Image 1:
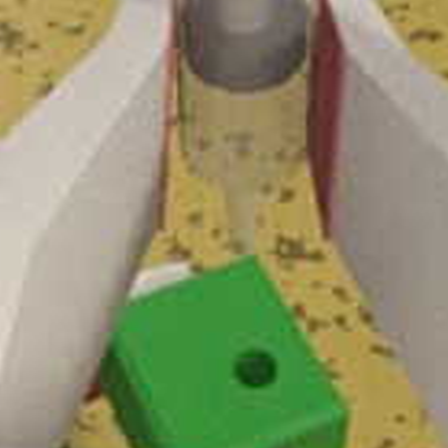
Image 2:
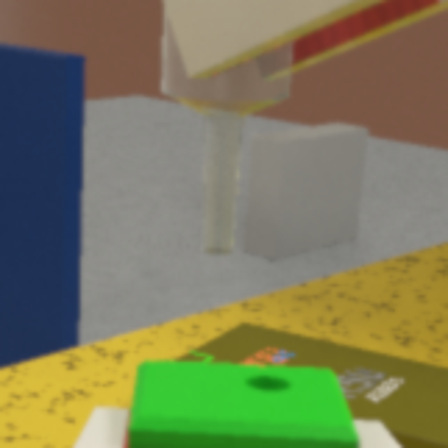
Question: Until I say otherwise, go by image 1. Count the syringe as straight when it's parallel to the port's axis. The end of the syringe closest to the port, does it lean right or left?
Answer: It leans right.
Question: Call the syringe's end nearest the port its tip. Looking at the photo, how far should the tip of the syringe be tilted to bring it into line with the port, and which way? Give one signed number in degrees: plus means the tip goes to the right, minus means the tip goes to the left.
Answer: -2°
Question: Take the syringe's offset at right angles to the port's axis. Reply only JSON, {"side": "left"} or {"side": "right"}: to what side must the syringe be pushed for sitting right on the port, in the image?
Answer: {"side": "right"}
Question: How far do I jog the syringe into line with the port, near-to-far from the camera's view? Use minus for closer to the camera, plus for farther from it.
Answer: -9 mm
